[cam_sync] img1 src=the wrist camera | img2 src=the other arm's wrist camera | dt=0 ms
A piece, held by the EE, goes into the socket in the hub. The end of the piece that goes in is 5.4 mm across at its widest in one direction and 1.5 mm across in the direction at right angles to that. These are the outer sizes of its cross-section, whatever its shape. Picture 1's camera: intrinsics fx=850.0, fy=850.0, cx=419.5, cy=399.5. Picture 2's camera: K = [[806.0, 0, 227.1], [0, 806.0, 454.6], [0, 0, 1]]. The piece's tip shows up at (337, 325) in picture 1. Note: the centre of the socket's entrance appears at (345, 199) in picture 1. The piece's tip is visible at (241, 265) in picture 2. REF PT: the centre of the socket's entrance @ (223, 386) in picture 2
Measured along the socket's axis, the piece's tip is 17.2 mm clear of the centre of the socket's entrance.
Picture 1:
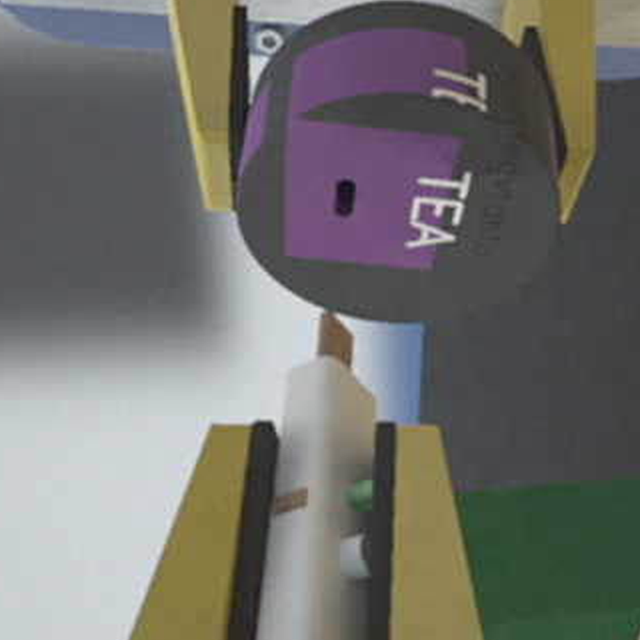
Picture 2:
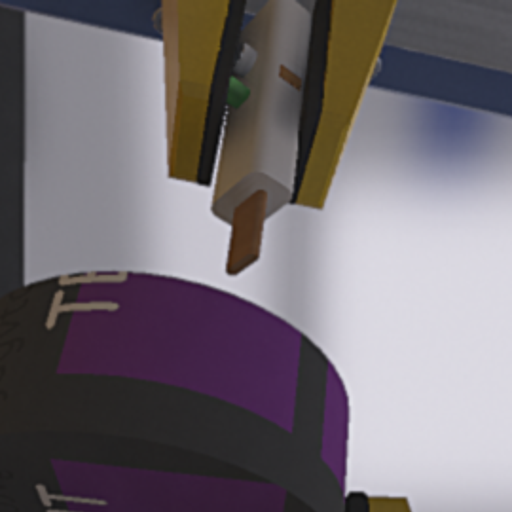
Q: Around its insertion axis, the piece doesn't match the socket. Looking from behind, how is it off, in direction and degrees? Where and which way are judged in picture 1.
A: Counter-clockwise by 37°
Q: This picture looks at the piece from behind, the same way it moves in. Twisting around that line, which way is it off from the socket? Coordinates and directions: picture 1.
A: Counterclockwise.
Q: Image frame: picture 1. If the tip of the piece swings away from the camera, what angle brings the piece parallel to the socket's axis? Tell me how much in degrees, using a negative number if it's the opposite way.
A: -6
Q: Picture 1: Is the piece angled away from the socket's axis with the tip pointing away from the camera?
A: Yes
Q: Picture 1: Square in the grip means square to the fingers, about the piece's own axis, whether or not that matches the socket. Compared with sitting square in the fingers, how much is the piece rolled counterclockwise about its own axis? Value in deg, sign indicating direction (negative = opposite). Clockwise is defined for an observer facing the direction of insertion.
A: 29
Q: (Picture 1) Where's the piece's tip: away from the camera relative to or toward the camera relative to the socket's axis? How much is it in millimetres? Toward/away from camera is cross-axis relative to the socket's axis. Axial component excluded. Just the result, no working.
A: Away, 1.2 mm
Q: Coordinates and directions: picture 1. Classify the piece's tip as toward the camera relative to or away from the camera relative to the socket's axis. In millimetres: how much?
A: Away, 1.2 mm
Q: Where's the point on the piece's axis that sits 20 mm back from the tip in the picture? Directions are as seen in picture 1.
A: (326, 484)
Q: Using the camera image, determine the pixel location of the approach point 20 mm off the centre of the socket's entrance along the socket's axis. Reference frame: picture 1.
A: (335, 340)
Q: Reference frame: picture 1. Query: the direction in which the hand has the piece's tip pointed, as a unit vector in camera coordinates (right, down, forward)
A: [-0.01, -0.79, 0.62]
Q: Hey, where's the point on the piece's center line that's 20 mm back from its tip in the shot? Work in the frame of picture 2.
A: (260, 129)
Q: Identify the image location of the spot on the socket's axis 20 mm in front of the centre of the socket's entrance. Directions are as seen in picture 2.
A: (245, 239)
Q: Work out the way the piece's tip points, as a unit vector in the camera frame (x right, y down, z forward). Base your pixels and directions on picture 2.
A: [-0.12, 0.91, -0.40]
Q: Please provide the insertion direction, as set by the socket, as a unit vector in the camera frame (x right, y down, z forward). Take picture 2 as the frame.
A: [-0.12, 0.86, -0.50]
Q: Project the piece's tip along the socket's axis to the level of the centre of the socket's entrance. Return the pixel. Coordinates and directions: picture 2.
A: (222, 393)
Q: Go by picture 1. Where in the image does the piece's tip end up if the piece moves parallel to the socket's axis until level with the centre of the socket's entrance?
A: (345, 207)
